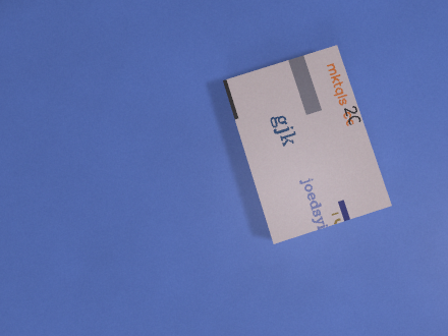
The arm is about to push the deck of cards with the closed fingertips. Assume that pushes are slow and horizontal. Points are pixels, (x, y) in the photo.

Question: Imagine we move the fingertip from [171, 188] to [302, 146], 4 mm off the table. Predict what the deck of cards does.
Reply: It slides along with almost no turn.
